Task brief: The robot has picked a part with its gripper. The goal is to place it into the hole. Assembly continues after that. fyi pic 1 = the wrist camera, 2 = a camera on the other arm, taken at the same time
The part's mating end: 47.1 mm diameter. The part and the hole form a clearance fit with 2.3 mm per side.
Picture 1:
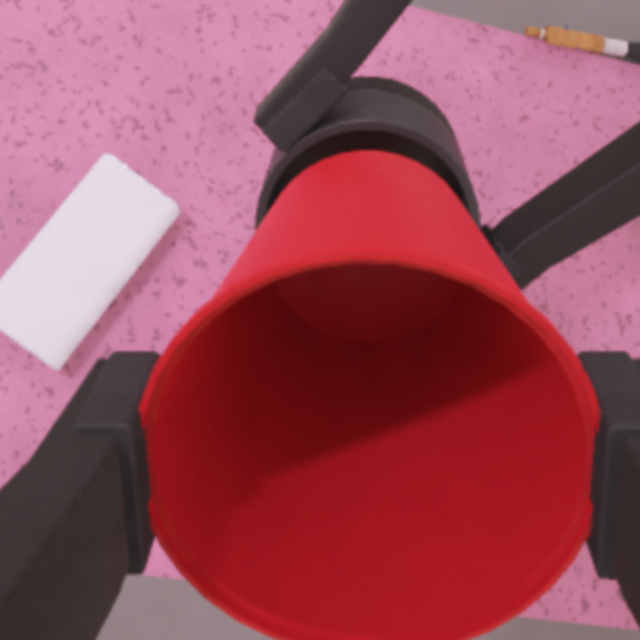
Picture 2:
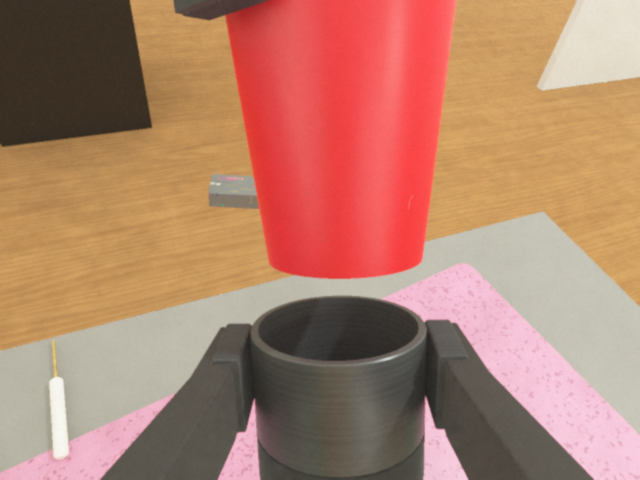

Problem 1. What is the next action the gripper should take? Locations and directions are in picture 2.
Shift the part 2.8 mm left and 2.5 mm farther from the camera. Then slide it straight in.
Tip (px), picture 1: (367, 250)
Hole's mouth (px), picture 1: (367, 229)
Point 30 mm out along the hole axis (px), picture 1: (367, 277)
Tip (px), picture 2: (345, 257)
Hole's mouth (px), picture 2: (337, 323)
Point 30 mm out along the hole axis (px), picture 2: (335, 233)
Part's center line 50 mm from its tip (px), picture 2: (341, 89)
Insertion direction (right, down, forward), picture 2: [0.03, 0.98, 0.21]
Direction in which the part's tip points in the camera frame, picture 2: [0.03, 0.98, 0.20]
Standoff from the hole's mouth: 23.1 mm
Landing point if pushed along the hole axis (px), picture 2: (346, 326)
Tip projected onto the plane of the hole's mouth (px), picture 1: (367, 215)

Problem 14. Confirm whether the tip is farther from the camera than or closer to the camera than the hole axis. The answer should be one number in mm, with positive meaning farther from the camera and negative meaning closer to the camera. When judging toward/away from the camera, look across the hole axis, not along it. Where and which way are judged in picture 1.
-3.7
